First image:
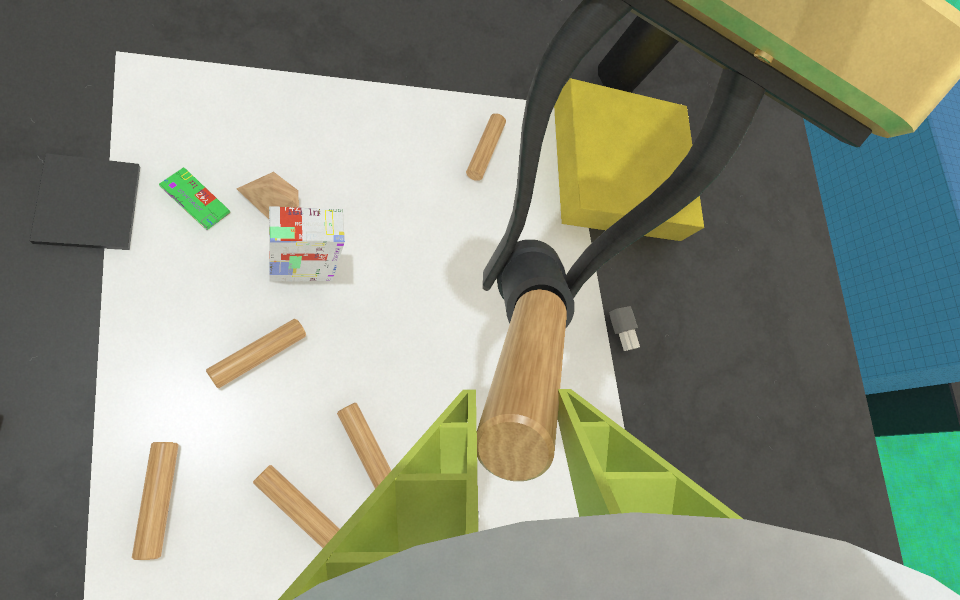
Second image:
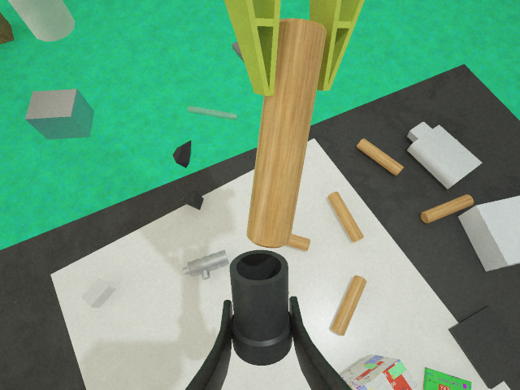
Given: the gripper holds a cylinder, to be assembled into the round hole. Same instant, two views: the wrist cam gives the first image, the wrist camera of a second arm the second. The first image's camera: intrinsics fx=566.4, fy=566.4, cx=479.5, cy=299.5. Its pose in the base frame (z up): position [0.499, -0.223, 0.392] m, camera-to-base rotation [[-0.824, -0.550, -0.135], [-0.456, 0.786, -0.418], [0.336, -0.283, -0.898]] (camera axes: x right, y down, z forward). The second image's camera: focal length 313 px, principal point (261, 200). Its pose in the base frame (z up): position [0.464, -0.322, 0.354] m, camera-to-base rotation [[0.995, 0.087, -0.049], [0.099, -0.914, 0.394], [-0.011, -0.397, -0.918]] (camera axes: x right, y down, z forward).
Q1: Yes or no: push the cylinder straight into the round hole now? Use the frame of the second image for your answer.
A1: No. Tilt the cylinder's tail end 10° to the left and 6° nearer to the camera, pivoting on its leading end. Shift the cylinder 3 mm to the left and 3 mm further from the camera. Then push it straight in.

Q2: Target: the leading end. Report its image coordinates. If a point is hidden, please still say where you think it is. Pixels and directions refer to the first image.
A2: (540, 312)

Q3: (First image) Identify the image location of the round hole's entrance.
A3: (540, 309)

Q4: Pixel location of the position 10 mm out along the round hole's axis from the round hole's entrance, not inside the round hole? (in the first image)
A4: (544, 322)

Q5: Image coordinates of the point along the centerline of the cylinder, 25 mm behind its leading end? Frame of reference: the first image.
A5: (532, 354)

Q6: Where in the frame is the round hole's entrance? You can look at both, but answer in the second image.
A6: (258, 266)

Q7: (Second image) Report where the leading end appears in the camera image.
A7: (267, 239)

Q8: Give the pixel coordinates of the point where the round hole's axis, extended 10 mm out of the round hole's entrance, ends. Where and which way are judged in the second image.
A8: (257, 241)

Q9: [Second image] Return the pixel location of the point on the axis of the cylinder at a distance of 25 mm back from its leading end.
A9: (279, 164)

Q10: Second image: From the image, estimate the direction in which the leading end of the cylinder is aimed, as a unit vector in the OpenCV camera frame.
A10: [-0.13, 0.94, 0.31]

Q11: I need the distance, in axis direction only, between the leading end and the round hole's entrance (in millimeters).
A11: 12

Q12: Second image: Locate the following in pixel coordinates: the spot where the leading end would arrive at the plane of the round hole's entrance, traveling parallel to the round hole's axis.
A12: (269, 270)

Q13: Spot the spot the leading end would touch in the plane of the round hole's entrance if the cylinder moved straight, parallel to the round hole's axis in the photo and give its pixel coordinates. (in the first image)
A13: (535, 296)
